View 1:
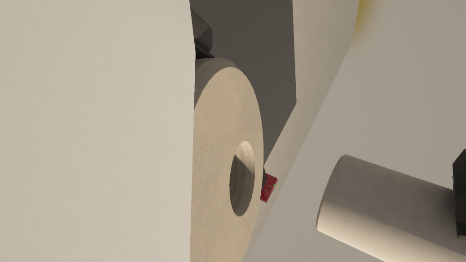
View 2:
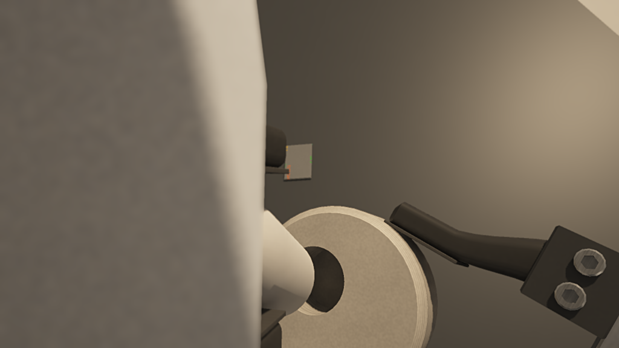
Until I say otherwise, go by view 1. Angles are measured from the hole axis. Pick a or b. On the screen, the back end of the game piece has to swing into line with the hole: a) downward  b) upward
b
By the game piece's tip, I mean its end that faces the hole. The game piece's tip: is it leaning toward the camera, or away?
away
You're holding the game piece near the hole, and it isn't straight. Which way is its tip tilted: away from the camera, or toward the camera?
away
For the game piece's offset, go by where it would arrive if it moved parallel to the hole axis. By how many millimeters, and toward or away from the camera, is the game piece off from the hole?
1.2 mm away from the camera.
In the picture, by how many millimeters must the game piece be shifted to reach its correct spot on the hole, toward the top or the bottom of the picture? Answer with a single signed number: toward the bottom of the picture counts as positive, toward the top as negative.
-1.1 mm
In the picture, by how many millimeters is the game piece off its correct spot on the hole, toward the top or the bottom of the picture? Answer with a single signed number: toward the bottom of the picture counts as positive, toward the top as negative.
+1.1 mm
